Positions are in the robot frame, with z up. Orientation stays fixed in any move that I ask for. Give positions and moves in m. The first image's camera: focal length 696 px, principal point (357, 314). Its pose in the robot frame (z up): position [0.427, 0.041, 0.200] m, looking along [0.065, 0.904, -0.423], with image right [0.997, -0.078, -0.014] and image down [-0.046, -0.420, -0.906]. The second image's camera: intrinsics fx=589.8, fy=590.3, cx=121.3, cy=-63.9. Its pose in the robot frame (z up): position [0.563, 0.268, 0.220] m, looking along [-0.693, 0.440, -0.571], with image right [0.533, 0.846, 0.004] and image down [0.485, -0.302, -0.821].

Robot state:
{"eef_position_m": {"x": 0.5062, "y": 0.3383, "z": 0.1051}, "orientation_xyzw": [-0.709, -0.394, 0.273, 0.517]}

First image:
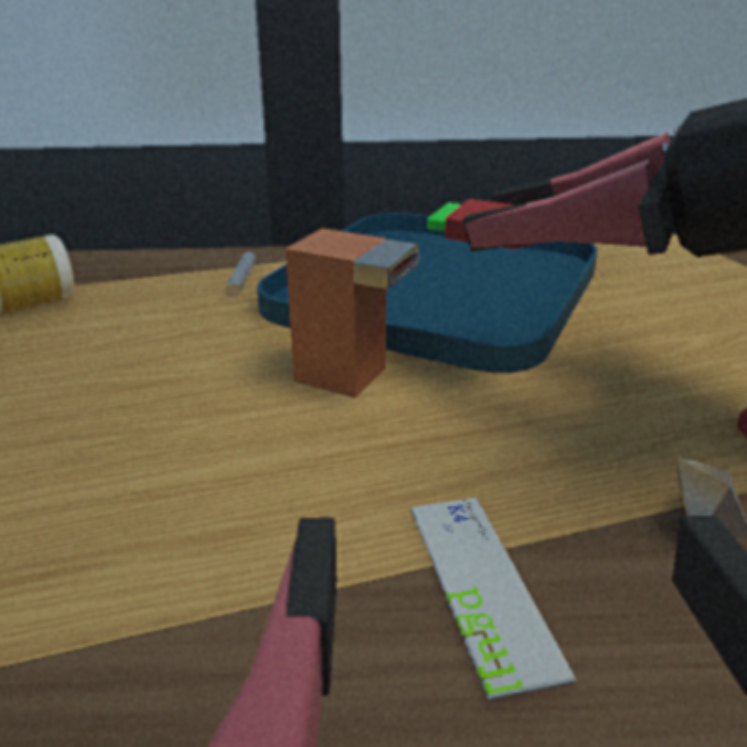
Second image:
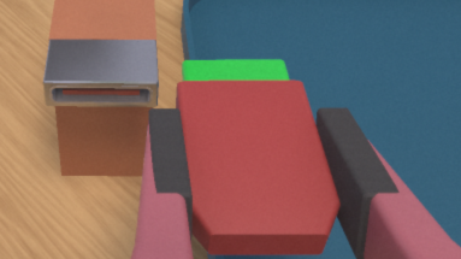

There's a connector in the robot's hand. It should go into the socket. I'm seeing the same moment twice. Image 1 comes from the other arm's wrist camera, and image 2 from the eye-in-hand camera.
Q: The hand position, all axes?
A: {"x": 0.5062, "y": 0.3383, "z": 0.1051}
